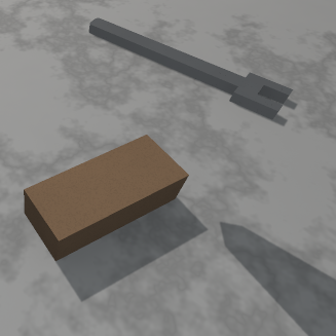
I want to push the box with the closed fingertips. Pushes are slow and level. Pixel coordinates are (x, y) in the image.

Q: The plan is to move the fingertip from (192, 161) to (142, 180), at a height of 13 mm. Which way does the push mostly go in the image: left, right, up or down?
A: left

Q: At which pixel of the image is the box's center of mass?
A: (103, 194)

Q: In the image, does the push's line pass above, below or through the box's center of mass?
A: Through it

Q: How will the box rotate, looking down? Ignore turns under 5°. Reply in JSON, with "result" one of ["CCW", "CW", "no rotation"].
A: {"result": "no rotation"}
